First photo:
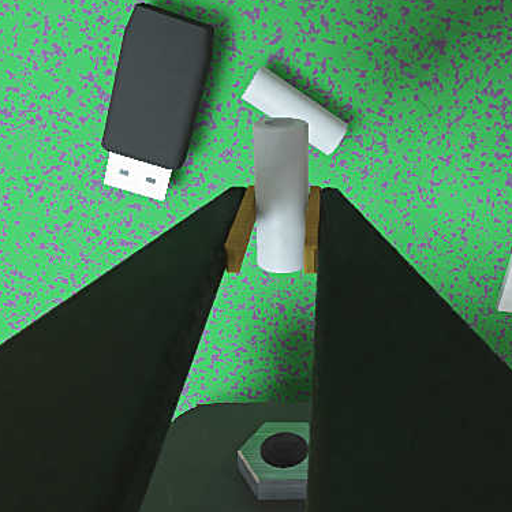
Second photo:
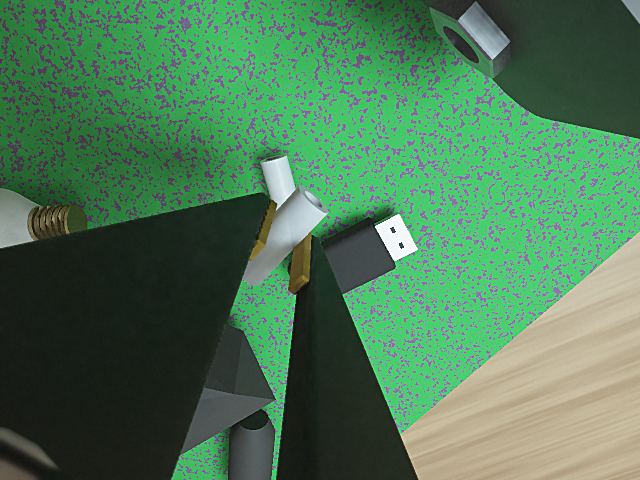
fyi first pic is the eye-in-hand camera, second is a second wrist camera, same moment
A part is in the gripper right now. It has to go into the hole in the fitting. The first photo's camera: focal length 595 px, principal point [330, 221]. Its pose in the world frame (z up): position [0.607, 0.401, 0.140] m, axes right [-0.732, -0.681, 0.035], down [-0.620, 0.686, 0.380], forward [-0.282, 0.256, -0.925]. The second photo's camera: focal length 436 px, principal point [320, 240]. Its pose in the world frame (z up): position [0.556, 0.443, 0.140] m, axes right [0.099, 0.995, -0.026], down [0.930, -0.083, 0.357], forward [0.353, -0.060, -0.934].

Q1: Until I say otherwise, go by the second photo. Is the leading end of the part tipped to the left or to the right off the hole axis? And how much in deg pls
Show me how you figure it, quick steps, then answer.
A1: Leading end at [313, 199]
20 mm back along its center line: [255, 261]
If it were straight, that would be at [254, 261]
The difference has a component of 0.5 px to the right
At about 4.4 px/mm, that's 0.5 / 4.4 = 0.1 mm
Its rear end leans asin(0.1 / 20) = 0° that way
So: 0 deg
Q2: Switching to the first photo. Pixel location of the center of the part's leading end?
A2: [283, 261]
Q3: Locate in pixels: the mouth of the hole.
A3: [284, 449]
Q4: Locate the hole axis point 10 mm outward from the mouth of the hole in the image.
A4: [283, 408]
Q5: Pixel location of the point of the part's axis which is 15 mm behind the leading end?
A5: [281, 176]
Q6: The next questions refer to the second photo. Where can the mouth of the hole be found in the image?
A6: [460, 45]
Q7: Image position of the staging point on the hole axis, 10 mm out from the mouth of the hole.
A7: [422, 86]
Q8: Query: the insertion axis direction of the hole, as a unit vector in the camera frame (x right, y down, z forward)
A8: [0.68, -0.68, -0.28]
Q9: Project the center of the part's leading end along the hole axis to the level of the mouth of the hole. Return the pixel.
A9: [461, 43]
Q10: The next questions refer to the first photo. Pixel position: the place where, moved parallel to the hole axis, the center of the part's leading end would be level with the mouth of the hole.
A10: [285, 452]
